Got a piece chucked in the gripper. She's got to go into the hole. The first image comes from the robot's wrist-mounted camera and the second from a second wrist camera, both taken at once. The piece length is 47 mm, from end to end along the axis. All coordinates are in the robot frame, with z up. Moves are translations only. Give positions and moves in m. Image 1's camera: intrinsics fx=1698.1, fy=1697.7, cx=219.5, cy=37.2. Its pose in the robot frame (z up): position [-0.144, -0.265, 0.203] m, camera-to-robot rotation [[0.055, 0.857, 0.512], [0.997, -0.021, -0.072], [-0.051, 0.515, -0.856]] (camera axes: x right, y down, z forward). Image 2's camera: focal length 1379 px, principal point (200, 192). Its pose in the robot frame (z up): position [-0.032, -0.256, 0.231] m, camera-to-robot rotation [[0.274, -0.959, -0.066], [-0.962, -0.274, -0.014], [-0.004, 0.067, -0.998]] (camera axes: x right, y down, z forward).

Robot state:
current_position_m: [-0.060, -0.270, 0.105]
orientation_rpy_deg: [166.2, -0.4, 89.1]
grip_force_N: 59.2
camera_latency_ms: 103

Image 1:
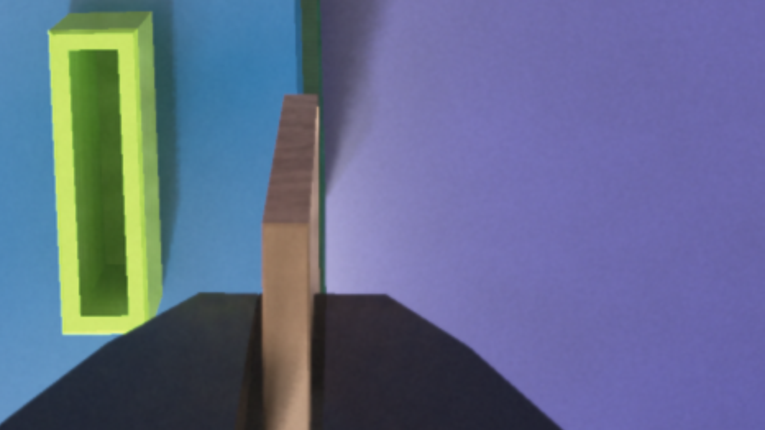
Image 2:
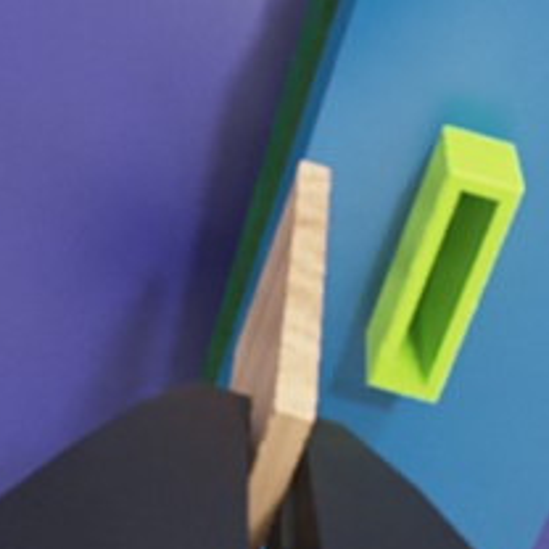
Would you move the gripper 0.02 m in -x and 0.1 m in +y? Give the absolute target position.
[-0.080, -0.170, 0.105]
